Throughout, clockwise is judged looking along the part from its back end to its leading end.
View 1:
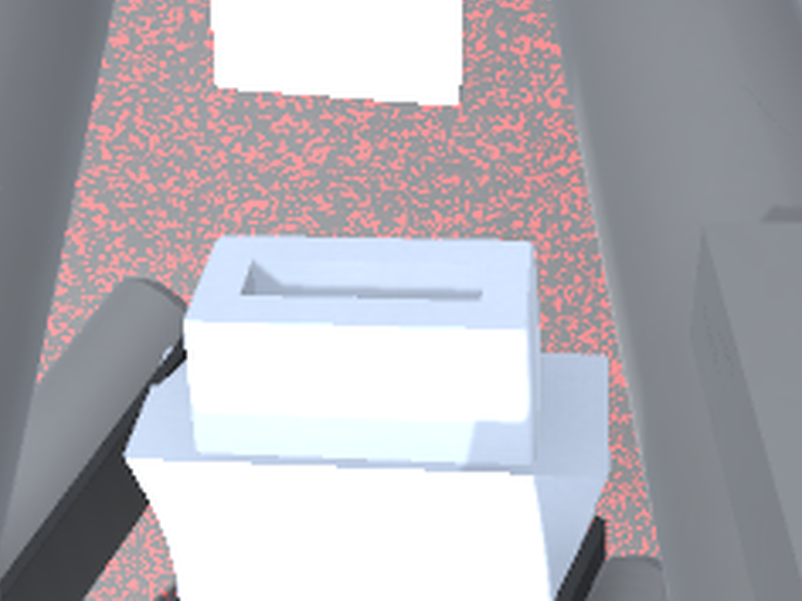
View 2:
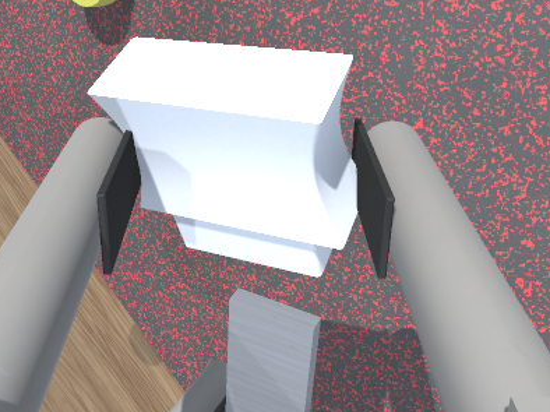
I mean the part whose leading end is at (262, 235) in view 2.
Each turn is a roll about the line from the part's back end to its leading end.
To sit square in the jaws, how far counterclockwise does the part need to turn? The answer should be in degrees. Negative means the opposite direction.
23
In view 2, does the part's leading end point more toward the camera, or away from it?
away
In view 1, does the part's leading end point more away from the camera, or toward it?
toward
